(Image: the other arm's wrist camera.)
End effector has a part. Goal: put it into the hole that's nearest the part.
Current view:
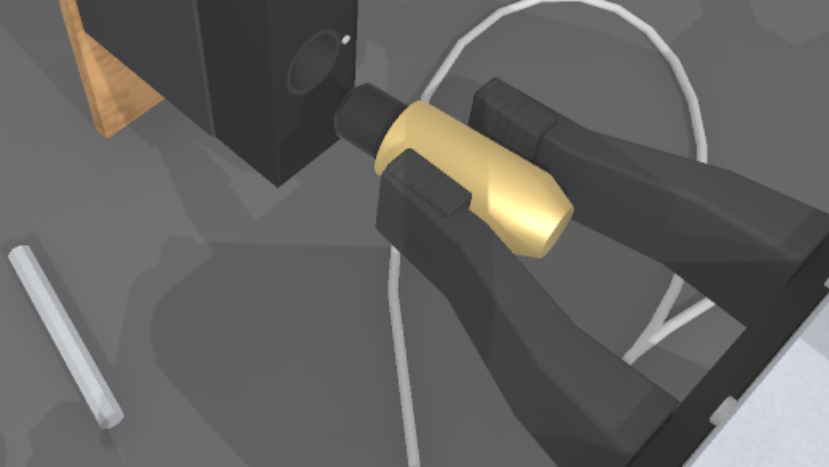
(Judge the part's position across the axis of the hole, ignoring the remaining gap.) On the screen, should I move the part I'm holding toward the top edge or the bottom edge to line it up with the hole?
top
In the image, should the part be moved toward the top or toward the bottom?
Top
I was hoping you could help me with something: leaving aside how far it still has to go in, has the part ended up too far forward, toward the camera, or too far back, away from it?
back
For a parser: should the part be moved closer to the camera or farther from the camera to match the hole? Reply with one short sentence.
It should be moved closer to the camera.
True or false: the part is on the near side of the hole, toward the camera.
False
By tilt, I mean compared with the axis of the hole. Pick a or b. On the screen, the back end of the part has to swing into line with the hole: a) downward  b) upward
a
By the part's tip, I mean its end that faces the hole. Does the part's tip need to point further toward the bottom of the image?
No
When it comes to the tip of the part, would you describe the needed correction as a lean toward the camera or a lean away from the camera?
Away
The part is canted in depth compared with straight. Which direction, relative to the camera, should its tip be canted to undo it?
Away from the camera
